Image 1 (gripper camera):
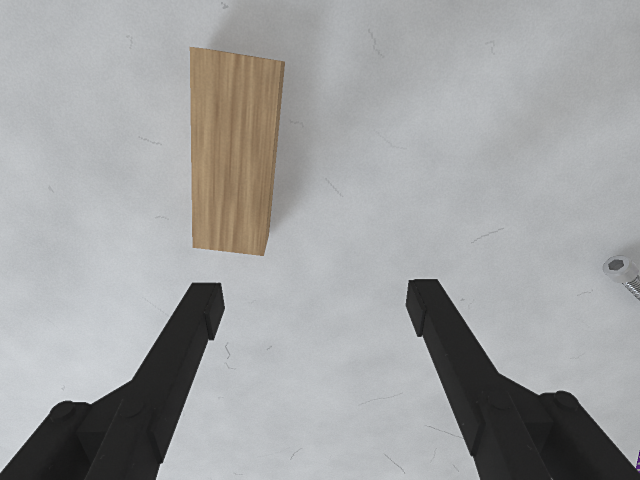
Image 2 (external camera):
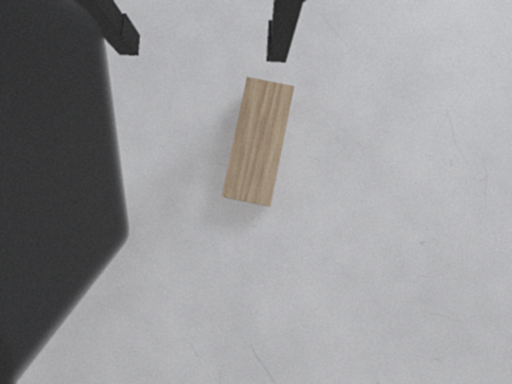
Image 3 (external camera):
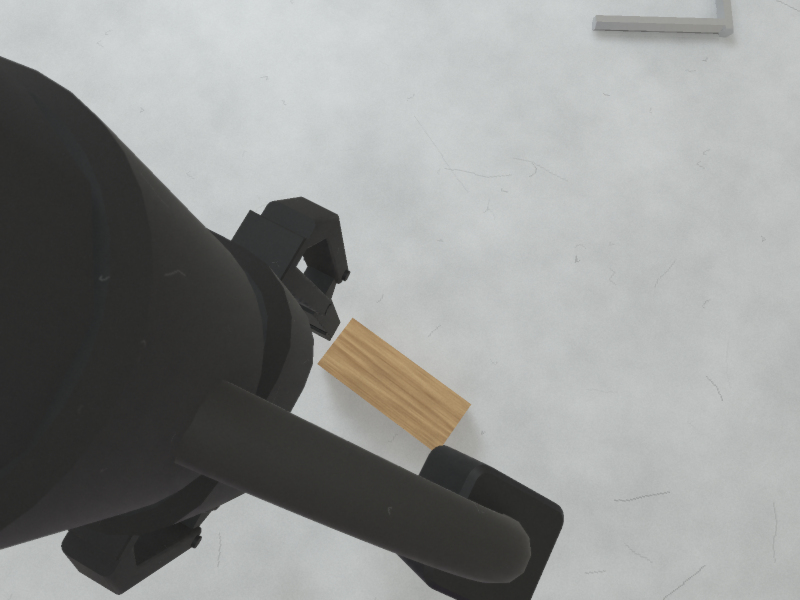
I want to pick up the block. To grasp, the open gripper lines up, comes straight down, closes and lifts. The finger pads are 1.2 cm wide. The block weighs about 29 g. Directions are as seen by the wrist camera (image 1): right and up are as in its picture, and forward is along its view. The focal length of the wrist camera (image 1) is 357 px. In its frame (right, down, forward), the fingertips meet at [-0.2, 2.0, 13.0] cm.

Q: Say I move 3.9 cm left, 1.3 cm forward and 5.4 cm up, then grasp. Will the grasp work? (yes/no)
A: yes

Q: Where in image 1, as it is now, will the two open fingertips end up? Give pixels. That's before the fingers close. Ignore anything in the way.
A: [133, 154] and [301, 153]

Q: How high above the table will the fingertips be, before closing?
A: 1.2 cm
